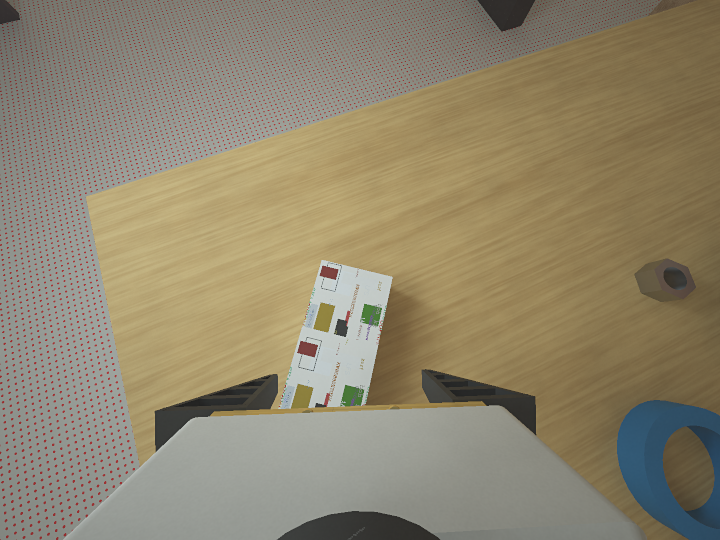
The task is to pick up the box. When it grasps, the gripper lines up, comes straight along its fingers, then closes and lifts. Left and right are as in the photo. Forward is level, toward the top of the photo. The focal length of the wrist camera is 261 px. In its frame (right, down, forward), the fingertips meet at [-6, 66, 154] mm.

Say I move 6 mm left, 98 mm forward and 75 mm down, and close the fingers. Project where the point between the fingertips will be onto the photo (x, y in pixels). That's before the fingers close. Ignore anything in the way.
[345, 260]

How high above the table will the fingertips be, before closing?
34 mm

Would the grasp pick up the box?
No

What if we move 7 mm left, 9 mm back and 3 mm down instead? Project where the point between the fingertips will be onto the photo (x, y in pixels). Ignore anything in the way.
[338, 396]
